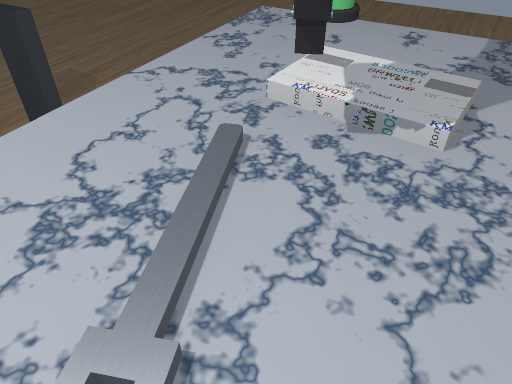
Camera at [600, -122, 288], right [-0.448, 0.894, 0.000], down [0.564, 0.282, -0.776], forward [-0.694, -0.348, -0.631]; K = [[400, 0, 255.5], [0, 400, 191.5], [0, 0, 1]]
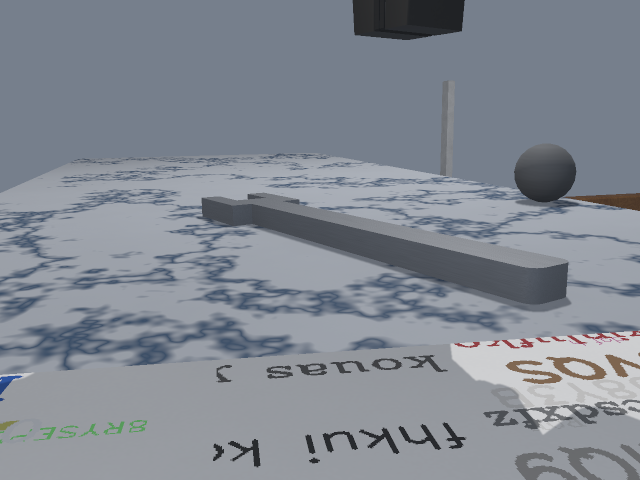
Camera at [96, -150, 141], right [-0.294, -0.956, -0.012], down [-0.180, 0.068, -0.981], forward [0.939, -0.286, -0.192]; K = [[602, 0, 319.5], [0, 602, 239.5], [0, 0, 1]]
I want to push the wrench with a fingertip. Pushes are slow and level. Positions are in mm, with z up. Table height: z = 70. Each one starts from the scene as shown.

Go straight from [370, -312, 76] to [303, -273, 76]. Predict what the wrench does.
It slides, and turns clockwise by about 15° (seen from above).

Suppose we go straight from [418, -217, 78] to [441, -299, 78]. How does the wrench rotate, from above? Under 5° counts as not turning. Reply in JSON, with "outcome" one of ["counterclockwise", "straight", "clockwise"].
{"outcome": "counterclockwise"}

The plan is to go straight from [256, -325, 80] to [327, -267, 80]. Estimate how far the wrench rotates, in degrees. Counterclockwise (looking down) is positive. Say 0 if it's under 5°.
-8
